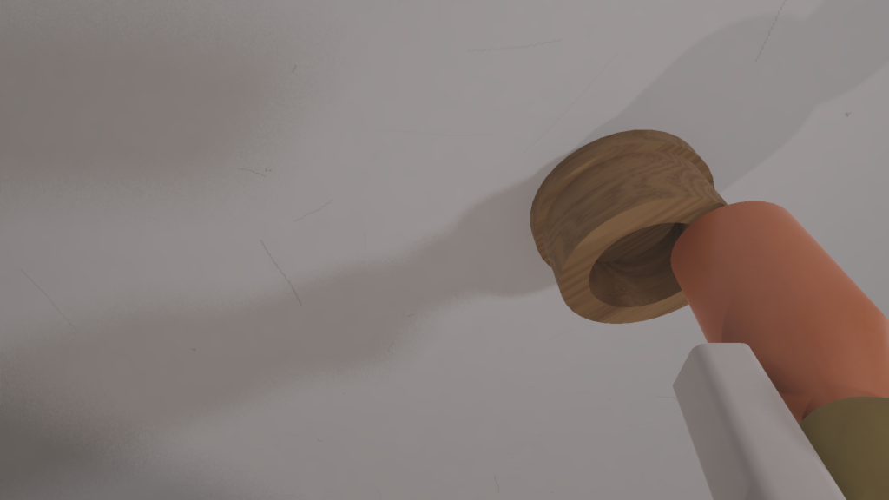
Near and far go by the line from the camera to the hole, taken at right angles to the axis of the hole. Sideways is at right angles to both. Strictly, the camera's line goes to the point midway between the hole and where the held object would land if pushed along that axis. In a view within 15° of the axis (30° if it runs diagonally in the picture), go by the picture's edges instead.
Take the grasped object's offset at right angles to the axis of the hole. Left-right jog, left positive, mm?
16.5 mm

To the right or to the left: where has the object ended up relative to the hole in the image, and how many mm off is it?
To the right, 16.5 mm

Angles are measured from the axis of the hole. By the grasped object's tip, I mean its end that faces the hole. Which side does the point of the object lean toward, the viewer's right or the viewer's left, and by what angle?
The viewer's right, 3.1°

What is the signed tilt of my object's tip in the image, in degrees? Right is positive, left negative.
3.1°

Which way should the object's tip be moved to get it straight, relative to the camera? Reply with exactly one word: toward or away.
toward
